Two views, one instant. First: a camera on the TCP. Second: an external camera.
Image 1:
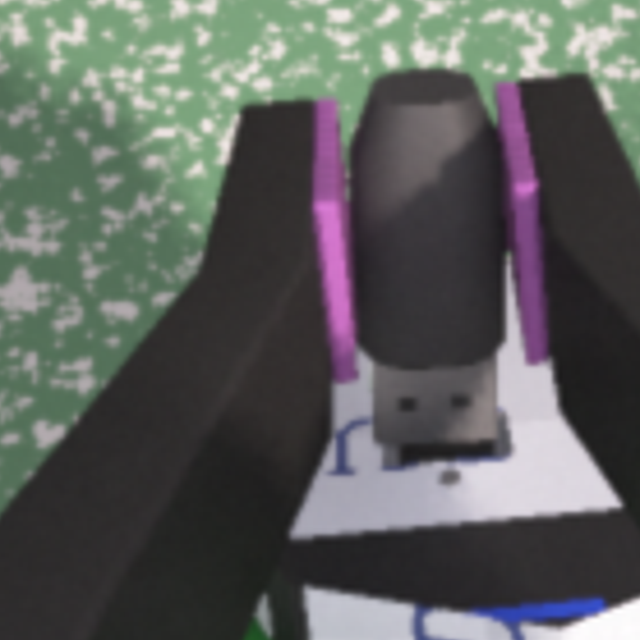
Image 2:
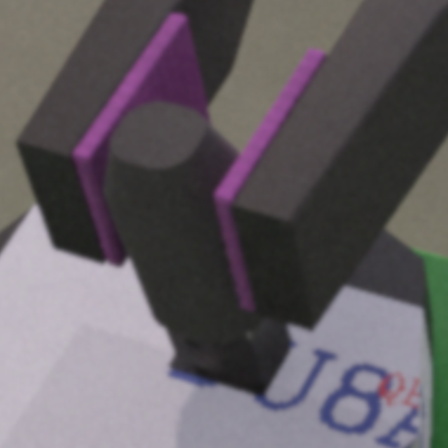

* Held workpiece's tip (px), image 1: [434, 424]
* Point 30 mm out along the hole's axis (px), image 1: [422, 144]
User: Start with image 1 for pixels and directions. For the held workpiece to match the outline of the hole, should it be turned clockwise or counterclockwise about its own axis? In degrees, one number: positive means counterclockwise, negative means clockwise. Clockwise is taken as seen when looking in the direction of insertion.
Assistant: 1
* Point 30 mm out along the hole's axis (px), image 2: [176, 168]
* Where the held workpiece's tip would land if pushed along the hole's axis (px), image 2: [237, 359]
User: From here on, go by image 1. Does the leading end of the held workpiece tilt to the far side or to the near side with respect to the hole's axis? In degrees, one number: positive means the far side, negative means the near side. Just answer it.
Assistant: -1
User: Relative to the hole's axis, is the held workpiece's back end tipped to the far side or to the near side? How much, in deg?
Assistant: Far side, 1°
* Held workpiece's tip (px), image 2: [234, 350]
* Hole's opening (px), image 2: [229, 357]
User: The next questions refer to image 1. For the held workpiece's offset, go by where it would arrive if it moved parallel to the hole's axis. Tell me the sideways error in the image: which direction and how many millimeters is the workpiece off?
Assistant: Left, 0.9 mm
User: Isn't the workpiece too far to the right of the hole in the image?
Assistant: No
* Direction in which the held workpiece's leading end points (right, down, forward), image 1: [0.02, 0.91, 0.42]
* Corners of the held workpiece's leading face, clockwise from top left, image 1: [373, 409], [492, 403], [497, 441], [374, 447]
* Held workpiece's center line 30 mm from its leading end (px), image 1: [424, 125]
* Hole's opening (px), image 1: [445, 438]
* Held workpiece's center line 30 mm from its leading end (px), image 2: [167, 160]
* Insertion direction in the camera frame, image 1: [0.06, 0.90, 0.44]
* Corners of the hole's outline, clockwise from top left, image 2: [197, 317], [293, 346], [263, 398], [166, 367]
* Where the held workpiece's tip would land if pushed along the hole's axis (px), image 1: [435, 439]
